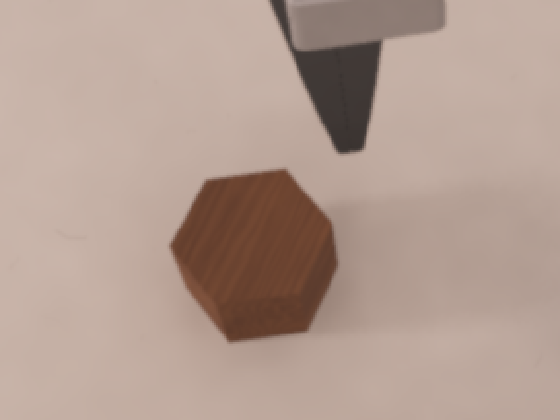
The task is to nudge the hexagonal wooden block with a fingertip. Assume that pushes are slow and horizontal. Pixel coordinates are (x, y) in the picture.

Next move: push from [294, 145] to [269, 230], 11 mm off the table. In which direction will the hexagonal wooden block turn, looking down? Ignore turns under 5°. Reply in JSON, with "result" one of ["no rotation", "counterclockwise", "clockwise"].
{"result": "no rotation"}

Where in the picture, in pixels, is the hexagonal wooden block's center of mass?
[257, 256]
